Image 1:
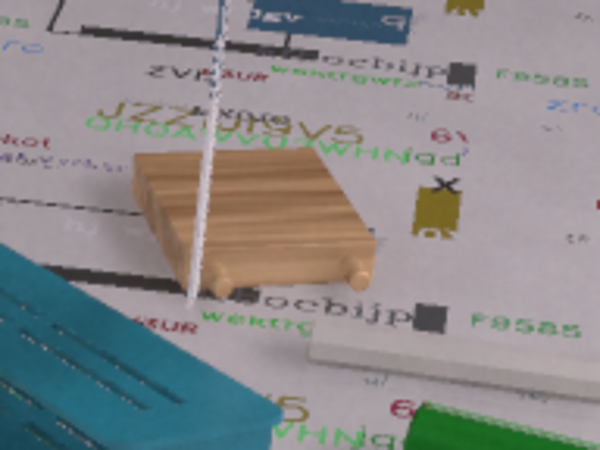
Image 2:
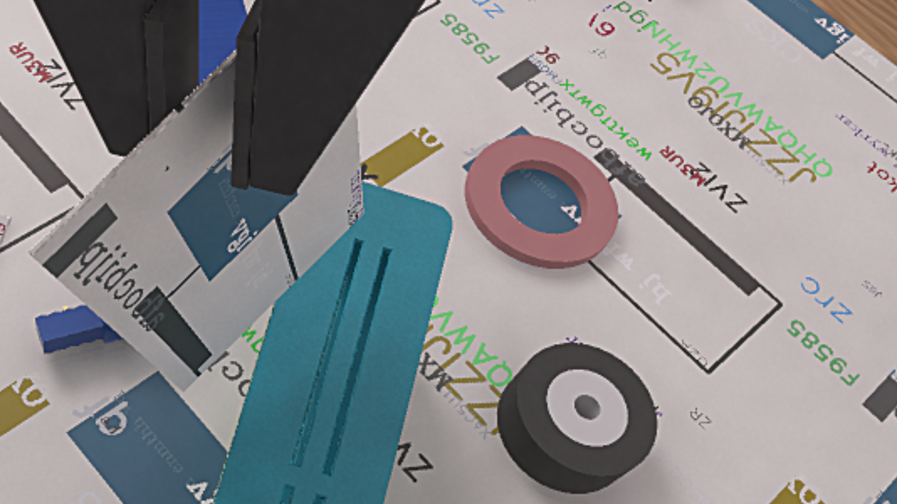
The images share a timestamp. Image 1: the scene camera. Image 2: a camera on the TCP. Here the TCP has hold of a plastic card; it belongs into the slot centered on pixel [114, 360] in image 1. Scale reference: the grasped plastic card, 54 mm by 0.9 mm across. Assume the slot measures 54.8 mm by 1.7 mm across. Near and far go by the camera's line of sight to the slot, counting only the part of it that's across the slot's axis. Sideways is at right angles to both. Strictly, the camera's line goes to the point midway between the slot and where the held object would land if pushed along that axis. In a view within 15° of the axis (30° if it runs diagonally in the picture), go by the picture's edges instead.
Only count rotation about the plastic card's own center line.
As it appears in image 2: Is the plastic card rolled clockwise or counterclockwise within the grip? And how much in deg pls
clockwise, 30 degrees
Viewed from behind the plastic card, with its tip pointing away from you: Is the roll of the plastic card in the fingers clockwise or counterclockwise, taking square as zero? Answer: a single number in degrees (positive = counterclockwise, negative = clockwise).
-30
